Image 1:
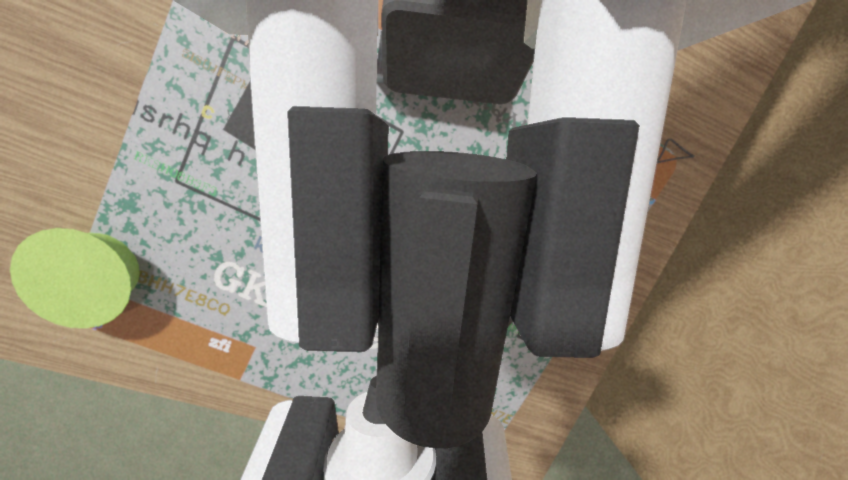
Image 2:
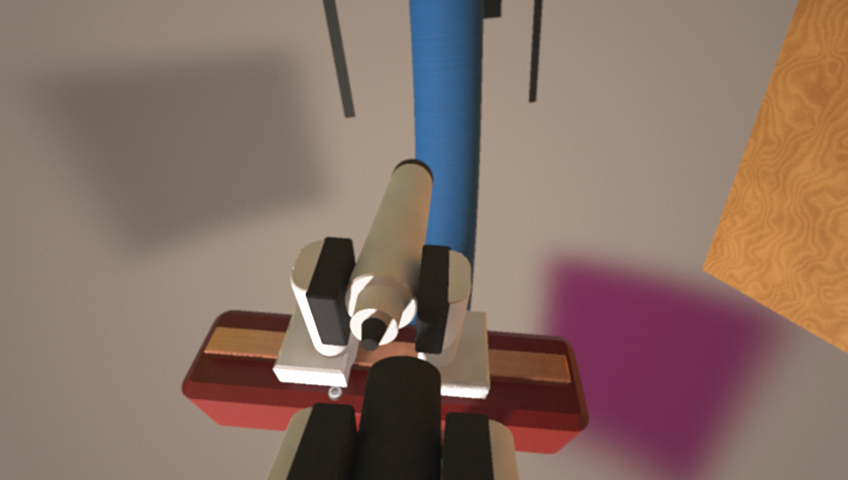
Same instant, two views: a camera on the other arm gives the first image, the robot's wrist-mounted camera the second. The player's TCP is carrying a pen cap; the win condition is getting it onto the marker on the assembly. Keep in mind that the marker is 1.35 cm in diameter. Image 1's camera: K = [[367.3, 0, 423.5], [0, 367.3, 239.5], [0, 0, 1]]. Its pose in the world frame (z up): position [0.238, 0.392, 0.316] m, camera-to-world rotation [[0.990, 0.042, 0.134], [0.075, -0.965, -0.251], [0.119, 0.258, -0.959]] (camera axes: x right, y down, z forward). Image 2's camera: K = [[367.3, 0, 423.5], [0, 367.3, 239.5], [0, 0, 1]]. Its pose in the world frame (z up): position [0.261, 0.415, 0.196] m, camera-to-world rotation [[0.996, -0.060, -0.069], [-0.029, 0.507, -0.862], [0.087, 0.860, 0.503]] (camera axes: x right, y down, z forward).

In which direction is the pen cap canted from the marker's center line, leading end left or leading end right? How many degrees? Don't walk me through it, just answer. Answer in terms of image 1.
Left, 2°
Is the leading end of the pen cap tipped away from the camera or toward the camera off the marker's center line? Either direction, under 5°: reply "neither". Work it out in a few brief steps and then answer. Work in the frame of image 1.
If it were straight, the pen cap would be seen about 53° from end-on
It's seen about 45° from end-on
Its tail end leans 53 - 45 = 8° toward the camera, so its leading end points away from the camera
Final answer: Away
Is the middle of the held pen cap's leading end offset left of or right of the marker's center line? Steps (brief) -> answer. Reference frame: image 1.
Leading end at (433, 397), marker at (381, 381)
Gap along the axis ≈ 2.4 mm
Pushed straight on, it lands at (433, 411)
Its miss has a component of 52.1 px right
Scale that way ≈ 6.07 px/mm
Offset = 52.1 / 6.07 = 8.6 mm
Final answer: Right
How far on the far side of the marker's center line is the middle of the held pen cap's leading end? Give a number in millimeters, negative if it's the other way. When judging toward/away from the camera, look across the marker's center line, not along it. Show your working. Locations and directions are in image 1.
Image 1: leading end at (433, 397), marker at (381, 381)
Image 2: leading end at (404, 376), marker at (369, 345)
Let g be the gap along the axis, d the offset away from image 1's camera, and s the offset to the right in image 1
s ≈ 8.6 mm
In image 1 it looks -2.6 mm out along the axis: 0.82 g + 0.57 d - 0.04 s = -2.6
In image 2 it looks 5.2 mm out along the axis: 0.73 g - 0.66 d - 0.17 s = 5.2
Solving: g = 2.4 mm, d = -7.4 mm
Final answer: -7.4
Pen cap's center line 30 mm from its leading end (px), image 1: (453, 212)
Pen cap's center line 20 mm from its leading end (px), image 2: (397, 467)
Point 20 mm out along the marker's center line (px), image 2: (349, 422)
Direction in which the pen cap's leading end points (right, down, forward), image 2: [0.03, -0.62, 0.79]
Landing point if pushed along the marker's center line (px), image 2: (405, 368)
